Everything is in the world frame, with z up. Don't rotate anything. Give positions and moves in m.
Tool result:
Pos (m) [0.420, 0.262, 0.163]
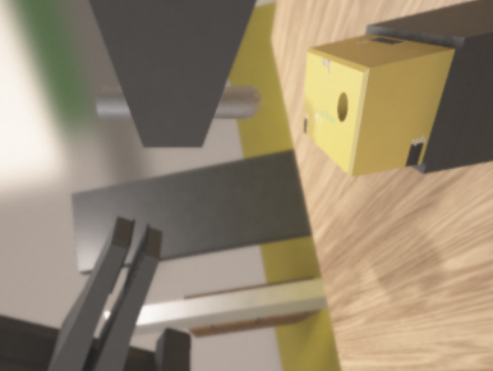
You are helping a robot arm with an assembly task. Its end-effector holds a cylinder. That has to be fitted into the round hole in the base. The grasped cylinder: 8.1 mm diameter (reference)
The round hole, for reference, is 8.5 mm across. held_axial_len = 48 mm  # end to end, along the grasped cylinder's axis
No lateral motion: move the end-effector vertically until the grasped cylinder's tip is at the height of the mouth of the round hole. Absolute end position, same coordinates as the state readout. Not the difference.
[0.420, 0.262, 0.135]

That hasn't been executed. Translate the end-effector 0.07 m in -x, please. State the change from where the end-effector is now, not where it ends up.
[-0.070, 0.000, 0.000]
